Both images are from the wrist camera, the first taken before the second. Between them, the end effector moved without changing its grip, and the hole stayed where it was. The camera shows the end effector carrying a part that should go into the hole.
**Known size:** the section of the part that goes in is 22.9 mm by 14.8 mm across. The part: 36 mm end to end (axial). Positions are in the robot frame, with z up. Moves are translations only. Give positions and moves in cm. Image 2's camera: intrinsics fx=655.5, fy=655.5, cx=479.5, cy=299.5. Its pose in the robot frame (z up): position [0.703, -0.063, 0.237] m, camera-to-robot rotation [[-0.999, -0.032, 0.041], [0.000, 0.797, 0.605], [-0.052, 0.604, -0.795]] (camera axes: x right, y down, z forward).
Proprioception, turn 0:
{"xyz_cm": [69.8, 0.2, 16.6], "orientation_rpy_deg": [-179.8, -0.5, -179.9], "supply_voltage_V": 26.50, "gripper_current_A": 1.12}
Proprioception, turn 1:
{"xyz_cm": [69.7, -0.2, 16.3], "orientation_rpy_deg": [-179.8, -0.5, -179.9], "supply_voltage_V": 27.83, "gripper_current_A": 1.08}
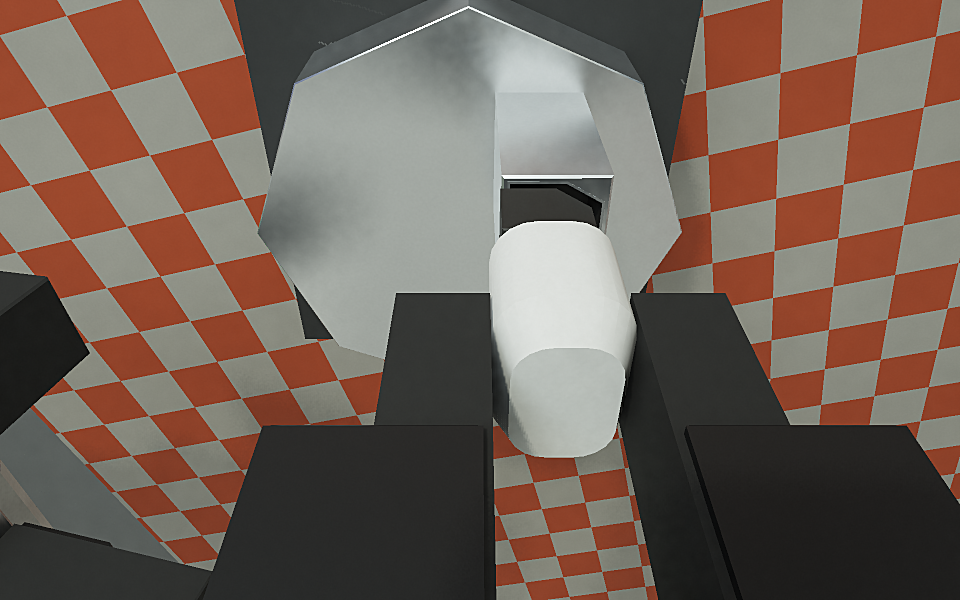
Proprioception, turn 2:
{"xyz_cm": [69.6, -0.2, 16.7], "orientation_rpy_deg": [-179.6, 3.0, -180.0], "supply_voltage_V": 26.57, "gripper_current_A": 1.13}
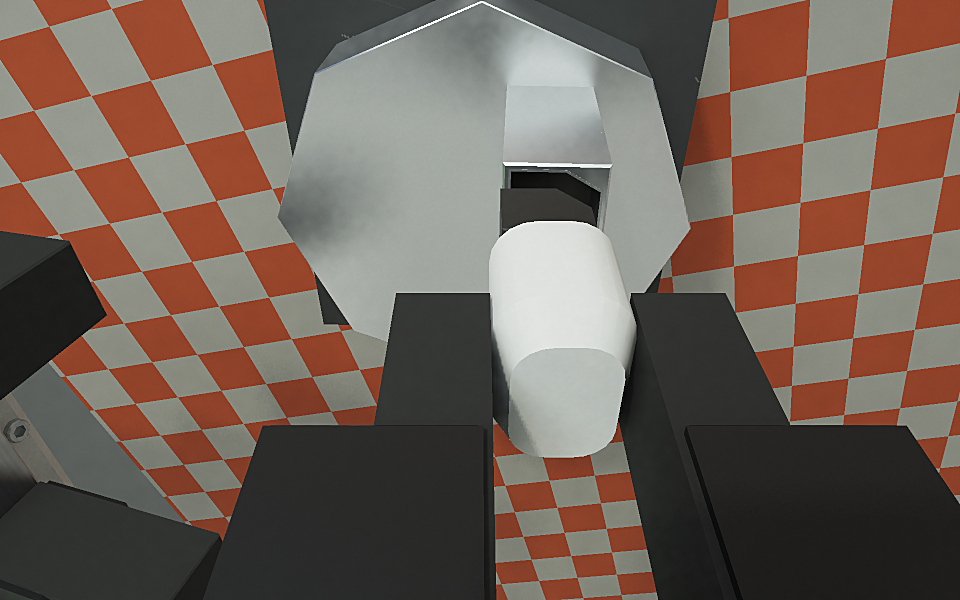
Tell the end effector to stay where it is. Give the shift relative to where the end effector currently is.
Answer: [0.0, 0.0, 0.0]

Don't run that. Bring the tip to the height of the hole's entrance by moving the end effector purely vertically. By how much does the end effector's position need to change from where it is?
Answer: [0.0, 0.0, -0.6]

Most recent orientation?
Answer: [-179.6, 3.0, -180.0]
